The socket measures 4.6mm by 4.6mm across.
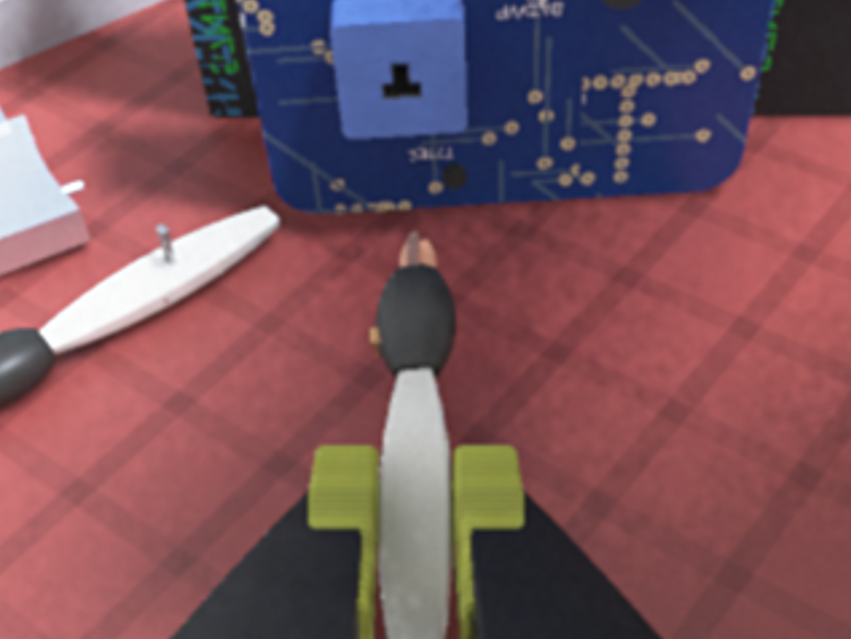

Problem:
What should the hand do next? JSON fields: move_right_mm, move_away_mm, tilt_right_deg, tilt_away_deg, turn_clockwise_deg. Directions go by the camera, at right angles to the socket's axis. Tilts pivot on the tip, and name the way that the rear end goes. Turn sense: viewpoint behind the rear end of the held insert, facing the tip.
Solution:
{"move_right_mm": -1.4, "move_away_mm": -10.3, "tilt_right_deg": 1, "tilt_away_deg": -12, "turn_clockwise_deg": 8}
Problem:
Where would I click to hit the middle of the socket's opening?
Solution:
(401, 81)
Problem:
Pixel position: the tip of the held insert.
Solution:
(415, 239)
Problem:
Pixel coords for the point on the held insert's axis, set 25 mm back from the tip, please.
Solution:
(415, 413)
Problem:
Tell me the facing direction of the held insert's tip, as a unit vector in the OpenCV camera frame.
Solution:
[0.00, -0.90, 0.44]
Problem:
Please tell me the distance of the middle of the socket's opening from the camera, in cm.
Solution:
15.9 cm
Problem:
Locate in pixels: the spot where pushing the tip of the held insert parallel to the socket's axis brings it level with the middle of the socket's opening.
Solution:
(413, 148)
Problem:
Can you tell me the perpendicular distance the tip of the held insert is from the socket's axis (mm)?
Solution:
10.4 mm
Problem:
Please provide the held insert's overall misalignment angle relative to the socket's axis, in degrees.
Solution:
11.8°
